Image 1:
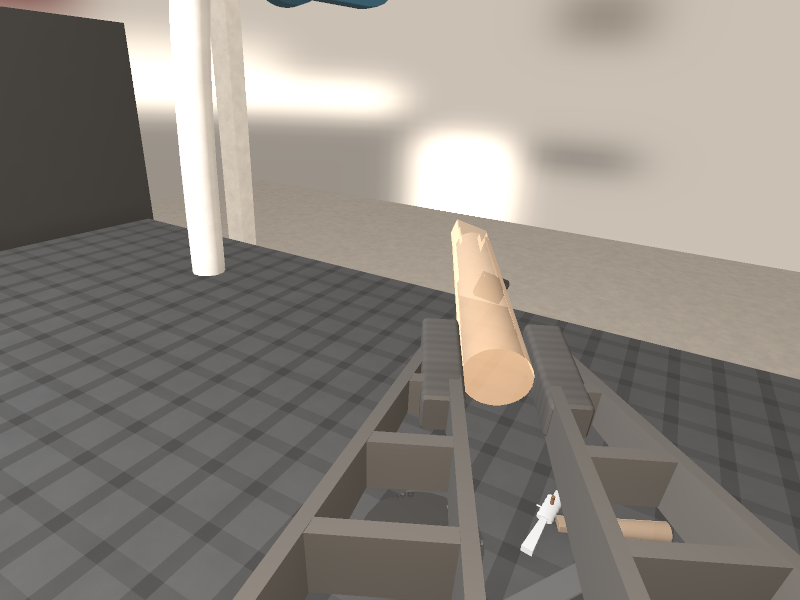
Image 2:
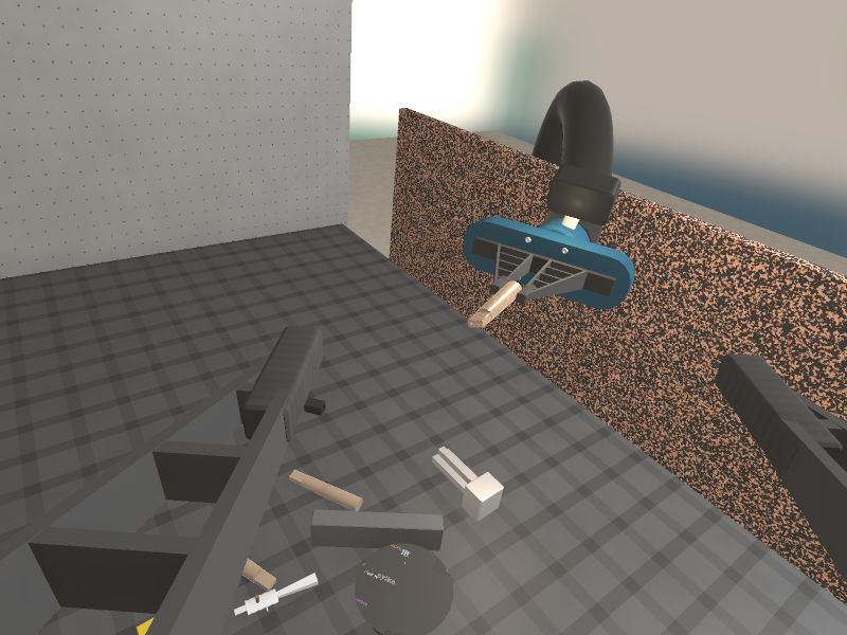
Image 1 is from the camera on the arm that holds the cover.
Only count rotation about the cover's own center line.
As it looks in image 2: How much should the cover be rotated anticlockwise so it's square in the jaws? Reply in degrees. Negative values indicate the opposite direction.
-19
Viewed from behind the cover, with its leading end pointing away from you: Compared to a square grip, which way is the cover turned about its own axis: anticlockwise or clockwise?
clockwise
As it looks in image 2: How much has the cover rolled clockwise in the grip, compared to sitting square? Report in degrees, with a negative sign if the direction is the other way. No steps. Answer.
-19
